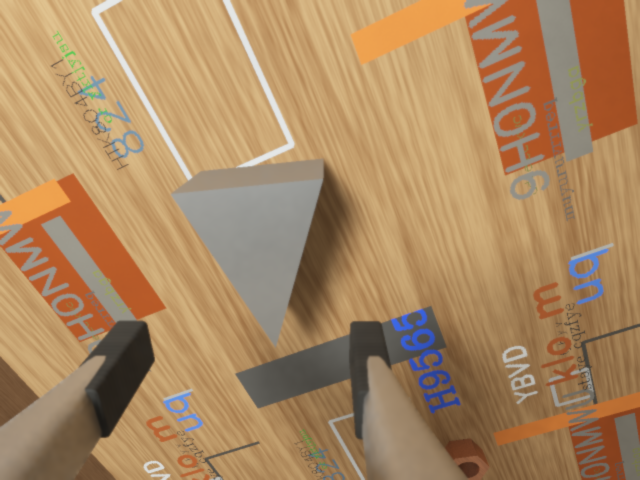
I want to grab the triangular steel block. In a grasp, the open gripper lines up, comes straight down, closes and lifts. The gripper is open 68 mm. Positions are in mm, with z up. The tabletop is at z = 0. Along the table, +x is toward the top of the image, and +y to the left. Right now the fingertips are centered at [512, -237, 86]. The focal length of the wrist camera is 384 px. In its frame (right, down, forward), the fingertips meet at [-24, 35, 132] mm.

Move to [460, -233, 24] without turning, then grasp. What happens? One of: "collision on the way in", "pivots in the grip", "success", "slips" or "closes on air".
closes on air

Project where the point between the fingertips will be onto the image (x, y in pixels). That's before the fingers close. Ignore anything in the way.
[269, 346]

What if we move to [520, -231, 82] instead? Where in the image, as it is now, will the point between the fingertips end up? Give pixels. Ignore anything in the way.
[232, 315]

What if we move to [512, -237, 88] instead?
[249, 345]

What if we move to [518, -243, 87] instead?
[264, 330]

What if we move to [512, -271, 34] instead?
[341, 271]
